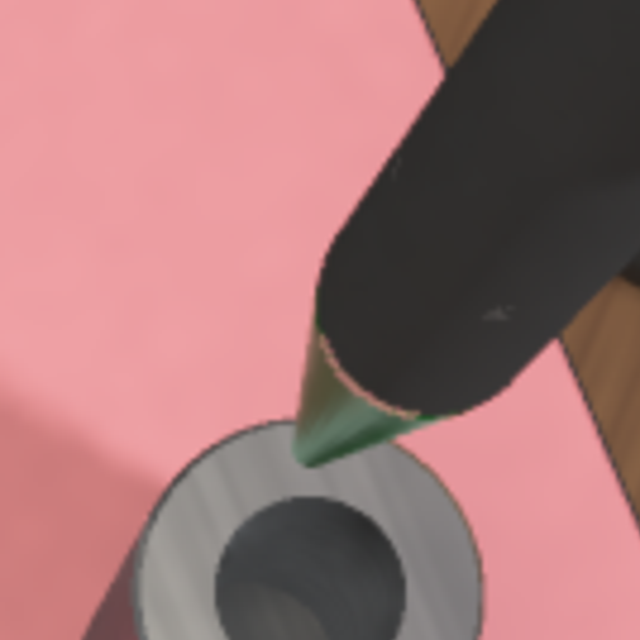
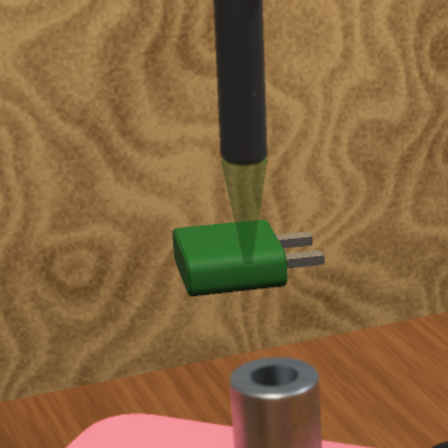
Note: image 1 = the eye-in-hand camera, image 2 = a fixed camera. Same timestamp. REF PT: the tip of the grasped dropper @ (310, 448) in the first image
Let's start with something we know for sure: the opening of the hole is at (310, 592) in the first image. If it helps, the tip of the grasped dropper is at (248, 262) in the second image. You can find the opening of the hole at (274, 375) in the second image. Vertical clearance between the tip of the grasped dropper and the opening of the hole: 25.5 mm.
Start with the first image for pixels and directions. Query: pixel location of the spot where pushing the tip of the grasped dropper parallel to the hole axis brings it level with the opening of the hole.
(221, 578)
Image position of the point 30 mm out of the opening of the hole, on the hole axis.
(435, 438)
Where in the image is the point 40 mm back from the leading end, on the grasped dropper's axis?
(576, 121)
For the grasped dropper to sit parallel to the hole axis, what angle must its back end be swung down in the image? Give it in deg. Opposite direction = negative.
0
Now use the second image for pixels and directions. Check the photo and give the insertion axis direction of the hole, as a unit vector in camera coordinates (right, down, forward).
[-0.02, 0.88, 0.47]
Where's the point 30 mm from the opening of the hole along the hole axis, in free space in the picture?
(266, 234)
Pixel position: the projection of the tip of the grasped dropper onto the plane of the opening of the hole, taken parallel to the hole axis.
(255, 382)
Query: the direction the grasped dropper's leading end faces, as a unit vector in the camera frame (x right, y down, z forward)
[-0.03, 0.90, 0.44]
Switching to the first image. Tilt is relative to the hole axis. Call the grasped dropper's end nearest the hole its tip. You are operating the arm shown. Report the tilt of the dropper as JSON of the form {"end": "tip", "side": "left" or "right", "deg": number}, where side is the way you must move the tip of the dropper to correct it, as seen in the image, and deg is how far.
{"end": "tip", "side": "right", "deg": 2}
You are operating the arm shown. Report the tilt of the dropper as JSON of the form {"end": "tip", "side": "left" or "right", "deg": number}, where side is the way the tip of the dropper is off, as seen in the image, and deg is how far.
{"end": "tip", "side": "left", "deg": 2}
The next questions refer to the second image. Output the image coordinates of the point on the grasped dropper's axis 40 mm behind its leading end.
(240, 52)
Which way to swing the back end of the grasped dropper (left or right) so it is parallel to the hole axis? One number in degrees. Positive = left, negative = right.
1
